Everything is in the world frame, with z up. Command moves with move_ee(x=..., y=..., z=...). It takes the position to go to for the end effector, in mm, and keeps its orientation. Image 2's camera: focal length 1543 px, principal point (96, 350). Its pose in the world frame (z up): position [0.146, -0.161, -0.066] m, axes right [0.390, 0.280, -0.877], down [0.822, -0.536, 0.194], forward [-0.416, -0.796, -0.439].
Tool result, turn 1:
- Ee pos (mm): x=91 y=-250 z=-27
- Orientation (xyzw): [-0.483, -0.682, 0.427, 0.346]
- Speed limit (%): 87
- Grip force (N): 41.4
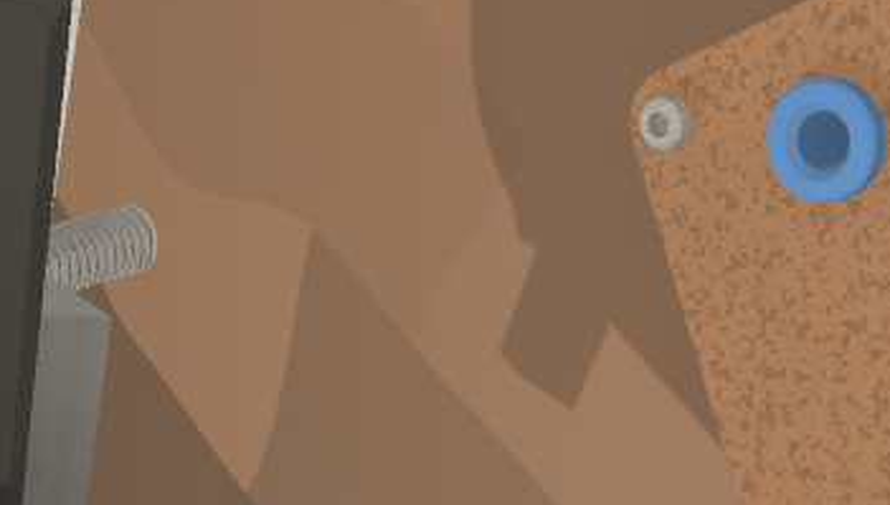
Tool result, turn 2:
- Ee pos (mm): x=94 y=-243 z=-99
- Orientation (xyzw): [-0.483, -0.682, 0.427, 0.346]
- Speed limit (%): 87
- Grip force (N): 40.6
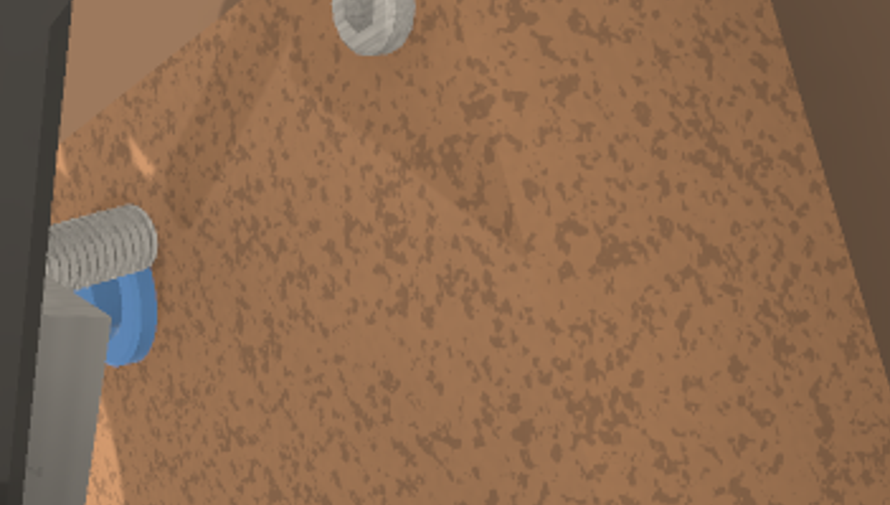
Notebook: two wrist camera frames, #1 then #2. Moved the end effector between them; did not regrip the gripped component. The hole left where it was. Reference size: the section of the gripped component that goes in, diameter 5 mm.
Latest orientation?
[-0.483, -0.682, 0.427, 0.346]
